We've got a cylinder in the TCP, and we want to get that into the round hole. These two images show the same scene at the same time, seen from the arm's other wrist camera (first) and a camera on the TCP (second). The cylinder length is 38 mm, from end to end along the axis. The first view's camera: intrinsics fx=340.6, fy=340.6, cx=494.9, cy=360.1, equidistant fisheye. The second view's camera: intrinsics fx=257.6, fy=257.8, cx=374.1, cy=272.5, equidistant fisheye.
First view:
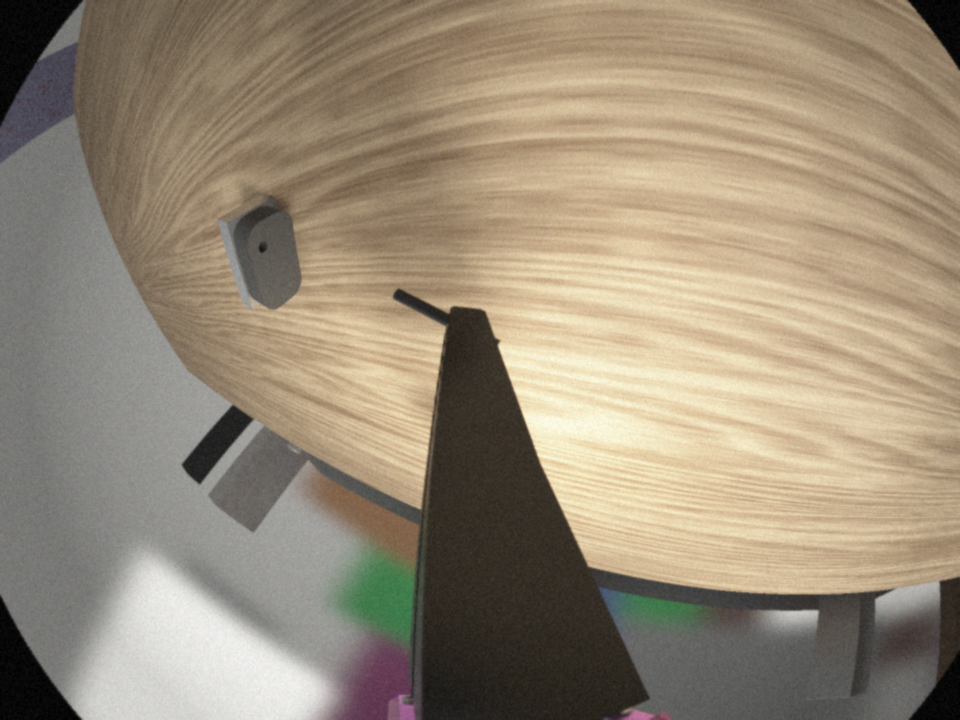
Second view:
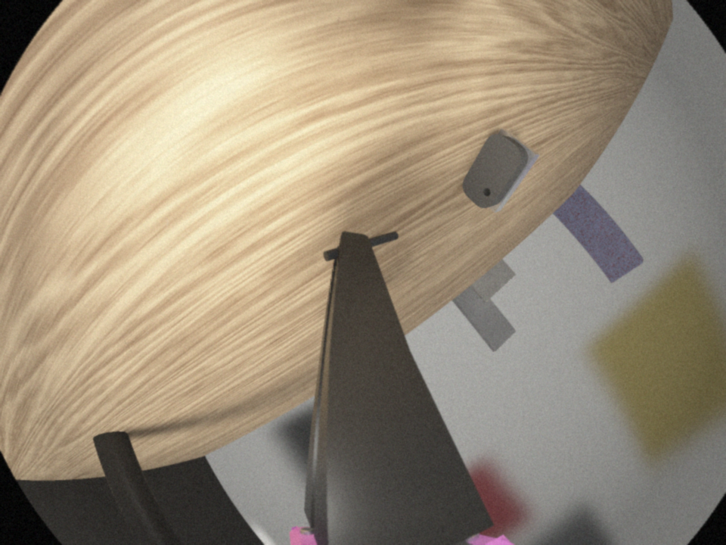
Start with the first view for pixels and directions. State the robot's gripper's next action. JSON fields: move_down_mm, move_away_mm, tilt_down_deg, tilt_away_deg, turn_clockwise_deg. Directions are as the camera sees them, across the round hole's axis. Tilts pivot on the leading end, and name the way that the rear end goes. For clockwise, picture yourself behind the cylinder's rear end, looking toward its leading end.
{"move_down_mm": 5.2, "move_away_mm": 10.2, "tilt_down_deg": -2, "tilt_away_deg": -3, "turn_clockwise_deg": 0}
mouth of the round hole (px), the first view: (263, 247)
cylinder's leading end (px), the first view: (396, 293)
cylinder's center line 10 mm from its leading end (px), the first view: (421, 306)
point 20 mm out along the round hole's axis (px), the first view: (287, 258)
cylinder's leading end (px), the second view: (395, 235)
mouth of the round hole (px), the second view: (486, 192)
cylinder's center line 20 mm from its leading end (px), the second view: (362, 245)
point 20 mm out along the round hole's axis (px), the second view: (472, 195)
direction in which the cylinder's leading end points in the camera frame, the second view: [0.76, -0.30, 0.58]
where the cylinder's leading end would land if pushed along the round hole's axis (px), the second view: (482, 206)
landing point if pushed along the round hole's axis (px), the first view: (253, 230)
